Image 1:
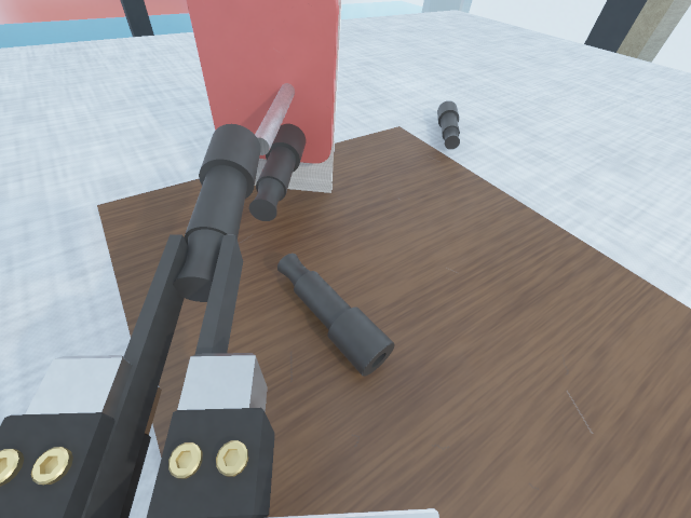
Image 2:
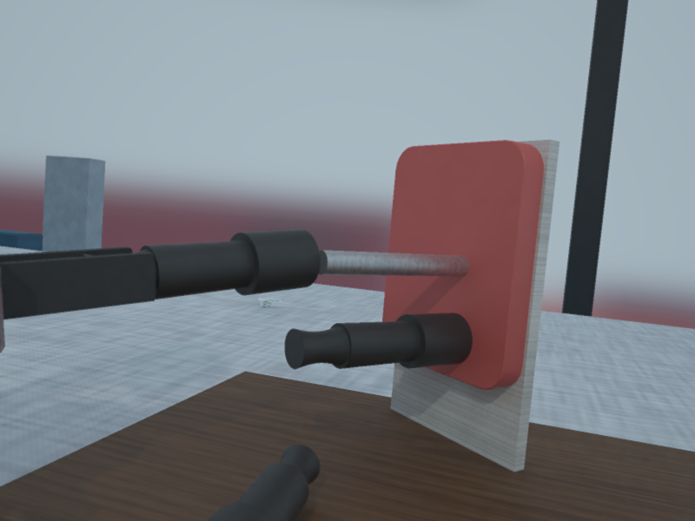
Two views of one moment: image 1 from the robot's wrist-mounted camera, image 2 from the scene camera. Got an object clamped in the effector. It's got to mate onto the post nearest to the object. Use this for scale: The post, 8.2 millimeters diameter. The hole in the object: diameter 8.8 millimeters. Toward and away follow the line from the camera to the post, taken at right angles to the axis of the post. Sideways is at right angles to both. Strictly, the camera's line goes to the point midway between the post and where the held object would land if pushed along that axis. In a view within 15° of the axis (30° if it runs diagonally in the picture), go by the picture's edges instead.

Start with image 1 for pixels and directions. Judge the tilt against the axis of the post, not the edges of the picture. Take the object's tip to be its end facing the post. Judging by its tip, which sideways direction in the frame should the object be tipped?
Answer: Right
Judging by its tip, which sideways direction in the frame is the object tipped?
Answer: Left
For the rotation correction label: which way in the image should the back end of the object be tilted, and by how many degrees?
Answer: Left, 9°
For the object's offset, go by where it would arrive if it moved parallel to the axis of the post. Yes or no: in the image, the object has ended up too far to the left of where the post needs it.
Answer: Yes
